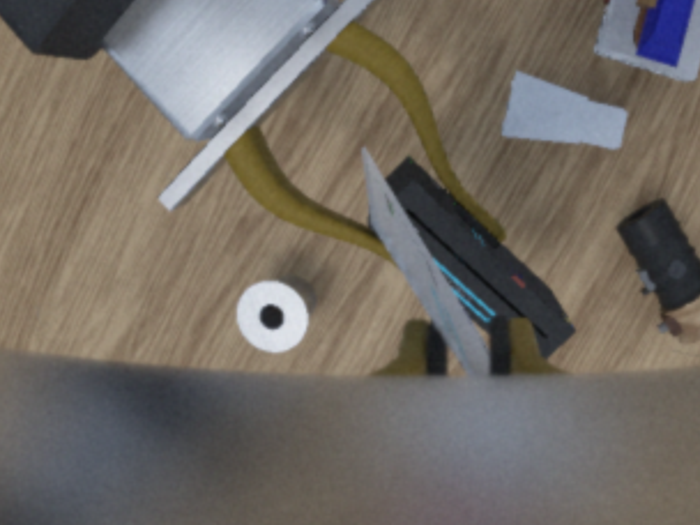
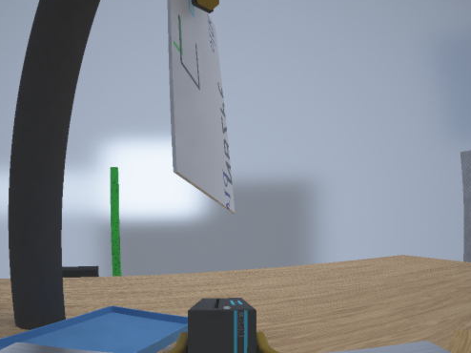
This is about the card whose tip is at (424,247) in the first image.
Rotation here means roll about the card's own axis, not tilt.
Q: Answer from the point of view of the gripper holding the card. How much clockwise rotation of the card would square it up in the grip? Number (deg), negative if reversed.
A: 30
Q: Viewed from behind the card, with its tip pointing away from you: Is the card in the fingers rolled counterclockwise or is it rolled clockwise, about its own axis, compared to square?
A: counterclockwise
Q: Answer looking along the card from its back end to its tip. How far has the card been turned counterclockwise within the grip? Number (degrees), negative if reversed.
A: 30
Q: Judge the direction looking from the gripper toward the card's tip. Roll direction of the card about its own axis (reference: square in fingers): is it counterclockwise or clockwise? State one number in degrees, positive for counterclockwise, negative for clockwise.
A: 30
